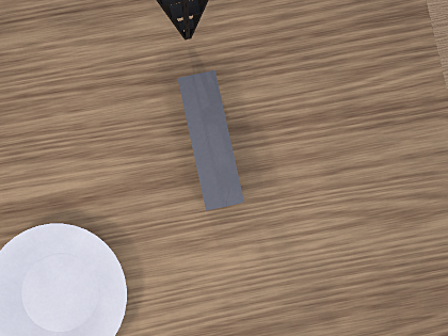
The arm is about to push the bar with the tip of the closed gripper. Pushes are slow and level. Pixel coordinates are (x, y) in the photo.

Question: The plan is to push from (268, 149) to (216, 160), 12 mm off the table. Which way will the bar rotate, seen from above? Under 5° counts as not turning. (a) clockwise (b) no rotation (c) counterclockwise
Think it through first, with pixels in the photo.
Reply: In the photo, it goes mostly left.
The center of mass is at (210, 140).
The push's line passes below the center of mass.
Pushing left, below the center of mass, turns it clockwise.
Answer: a
